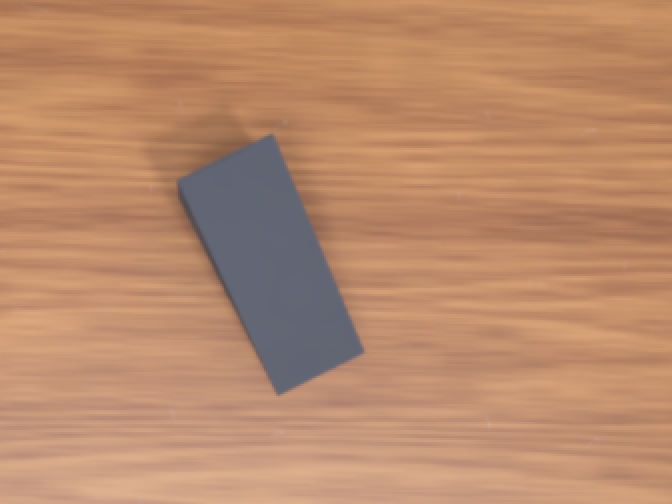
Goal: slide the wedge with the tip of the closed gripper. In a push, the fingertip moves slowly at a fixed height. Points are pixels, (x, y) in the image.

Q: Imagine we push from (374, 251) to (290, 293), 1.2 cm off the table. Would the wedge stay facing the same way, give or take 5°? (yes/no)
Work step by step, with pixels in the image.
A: In the image, it goes mostly left.
The center of mass is at (258, 242).
The push's line passes below the center of mass.
Pushing left, below the center of mass, turns it clockwise.
Answer: no
